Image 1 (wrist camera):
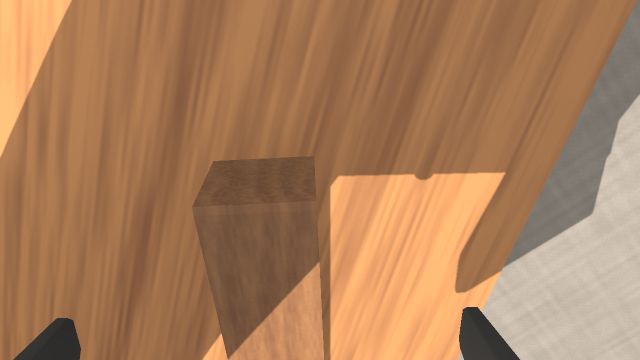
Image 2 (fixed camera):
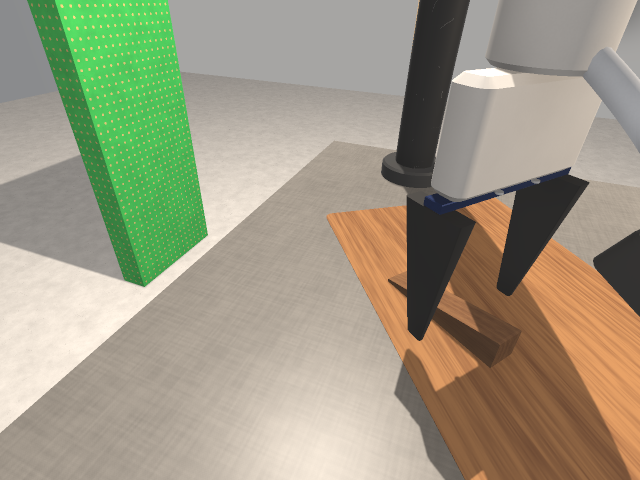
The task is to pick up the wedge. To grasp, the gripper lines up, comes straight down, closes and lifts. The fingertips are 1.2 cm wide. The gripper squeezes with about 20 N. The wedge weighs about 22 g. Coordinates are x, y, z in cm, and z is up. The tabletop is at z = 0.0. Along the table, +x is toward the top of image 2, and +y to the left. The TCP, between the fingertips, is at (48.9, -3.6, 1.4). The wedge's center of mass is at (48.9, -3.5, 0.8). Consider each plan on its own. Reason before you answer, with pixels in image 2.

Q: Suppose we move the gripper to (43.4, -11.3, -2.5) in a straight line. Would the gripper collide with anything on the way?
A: Path of the gripper's tip: (462, 312) to (579, 408)
Height above the table: 1.4 cm to -2.5 cm
After 3.7 cm, a finger hits the table at (547, 327).
Answer: Yes

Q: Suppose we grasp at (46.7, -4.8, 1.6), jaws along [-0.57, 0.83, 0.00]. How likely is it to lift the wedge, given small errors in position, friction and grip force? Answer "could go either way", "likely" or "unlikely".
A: Open fingertips: (445, 361) and (525, 306)
Their height above the table: 1.6 cm
Way in: clear.
The fingers overlap it by 0.6 cm from their tips.
Width at the pads: 2.4 cm
Once gripped, the pads press on it head-on.
Weight: about 22 g
Center of mass: (459, 317), 2.6 cm horizontally from the middle of where it's gripped
The pads can hold that.
Answer: likely

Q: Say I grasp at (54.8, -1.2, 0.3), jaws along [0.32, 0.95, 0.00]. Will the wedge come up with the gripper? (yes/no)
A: Open fingertips: (362, 263) and (466, 286)
Their height above the table: 0.3 cm
Way in: clear.
The fingers overlap it by 0.3 cm from their tips.
They meet a corner or a slope.
That's too steep for friction to hold.
Answer: no
